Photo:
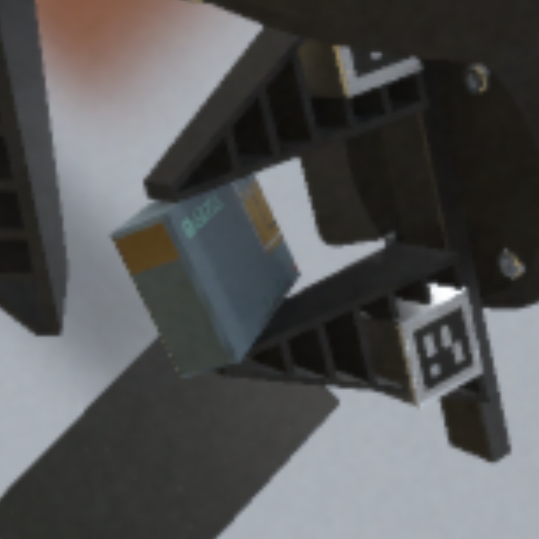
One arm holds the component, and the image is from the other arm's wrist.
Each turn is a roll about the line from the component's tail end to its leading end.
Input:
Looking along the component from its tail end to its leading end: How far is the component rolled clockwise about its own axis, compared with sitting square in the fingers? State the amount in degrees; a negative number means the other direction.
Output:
+11

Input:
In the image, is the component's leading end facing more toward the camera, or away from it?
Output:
toward

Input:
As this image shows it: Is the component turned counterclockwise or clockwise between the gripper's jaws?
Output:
counterclockwise

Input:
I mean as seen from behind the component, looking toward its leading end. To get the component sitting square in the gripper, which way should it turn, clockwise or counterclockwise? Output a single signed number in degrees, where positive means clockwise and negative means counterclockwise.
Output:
-11

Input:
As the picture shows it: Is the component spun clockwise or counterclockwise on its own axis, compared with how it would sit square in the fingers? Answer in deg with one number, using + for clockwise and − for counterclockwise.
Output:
-11
